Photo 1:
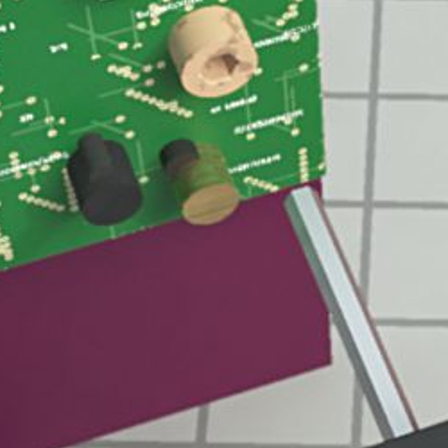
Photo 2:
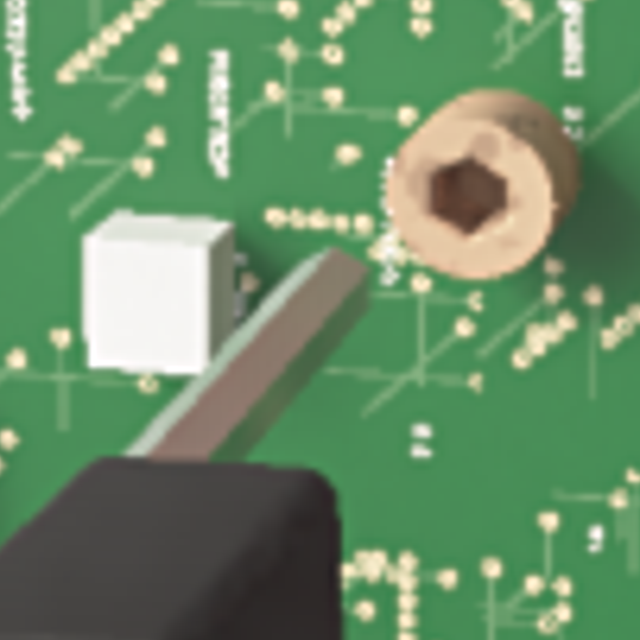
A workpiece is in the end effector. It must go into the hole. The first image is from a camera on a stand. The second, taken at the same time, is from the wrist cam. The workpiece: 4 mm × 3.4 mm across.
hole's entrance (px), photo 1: (219, 69)
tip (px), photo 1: (300, 196)
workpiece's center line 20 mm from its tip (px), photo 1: (360, 339)
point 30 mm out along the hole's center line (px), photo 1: (302, 262)
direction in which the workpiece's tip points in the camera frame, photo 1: [-0.36, -0.75, 0.56]
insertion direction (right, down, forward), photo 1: [-0.36, -0.73, 0.59]
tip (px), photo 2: (337, 283)
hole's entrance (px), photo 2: (469, 199)
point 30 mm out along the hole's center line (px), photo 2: (278, 401)
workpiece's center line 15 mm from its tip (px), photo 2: (236, 398)
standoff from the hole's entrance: 21 mm
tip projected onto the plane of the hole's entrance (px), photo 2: (466, 153)
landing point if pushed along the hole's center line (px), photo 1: (241, 62)

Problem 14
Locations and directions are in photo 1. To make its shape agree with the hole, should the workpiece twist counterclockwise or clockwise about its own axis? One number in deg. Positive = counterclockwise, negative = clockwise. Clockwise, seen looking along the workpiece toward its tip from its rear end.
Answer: -2

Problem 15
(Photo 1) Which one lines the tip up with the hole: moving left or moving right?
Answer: left

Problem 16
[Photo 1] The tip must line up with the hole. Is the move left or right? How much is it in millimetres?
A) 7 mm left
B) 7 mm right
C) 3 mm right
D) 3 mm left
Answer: D

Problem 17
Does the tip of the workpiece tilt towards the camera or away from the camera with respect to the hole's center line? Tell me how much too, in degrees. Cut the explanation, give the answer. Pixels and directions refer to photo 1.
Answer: towards, 2 degrees

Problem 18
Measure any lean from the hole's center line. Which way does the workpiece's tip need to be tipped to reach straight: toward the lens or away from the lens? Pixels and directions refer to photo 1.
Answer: Away from the lens, by 2°.

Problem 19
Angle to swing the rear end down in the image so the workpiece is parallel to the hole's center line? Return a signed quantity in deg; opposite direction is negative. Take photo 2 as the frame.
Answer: 0
